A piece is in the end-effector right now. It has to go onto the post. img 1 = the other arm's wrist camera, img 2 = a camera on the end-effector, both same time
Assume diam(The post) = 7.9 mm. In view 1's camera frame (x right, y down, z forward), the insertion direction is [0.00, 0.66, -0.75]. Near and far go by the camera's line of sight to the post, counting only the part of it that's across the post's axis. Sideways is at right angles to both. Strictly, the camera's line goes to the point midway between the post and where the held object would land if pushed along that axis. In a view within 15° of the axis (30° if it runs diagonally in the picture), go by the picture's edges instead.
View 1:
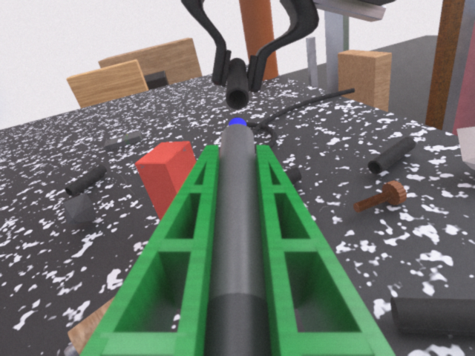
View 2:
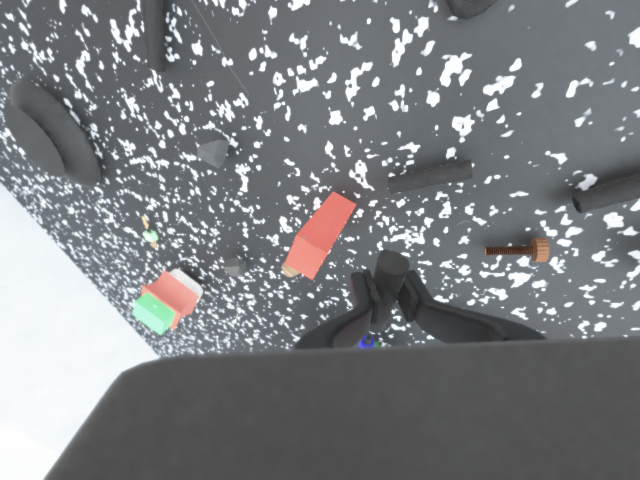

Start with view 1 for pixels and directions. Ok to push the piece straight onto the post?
Yes. It's lined up and straight, so guide it straight on.
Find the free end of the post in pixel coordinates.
(237, 118)
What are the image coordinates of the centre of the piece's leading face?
(237, 99)
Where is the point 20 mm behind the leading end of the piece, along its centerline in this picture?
(237, 82)
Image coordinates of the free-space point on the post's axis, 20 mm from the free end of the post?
(237, 97)
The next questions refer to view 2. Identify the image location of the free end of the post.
(368, 337)
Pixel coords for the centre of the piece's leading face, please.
(374, 322)
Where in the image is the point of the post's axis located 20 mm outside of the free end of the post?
(374, 320)
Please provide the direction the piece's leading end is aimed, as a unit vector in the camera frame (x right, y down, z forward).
[0.02, 0.70, 0.72]
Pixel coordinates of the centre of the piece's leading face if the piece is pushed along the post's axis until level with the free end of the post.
(368, 337)
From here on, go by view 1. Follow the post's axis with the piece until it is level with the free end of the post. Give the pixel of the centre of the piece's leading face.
(237, 118)
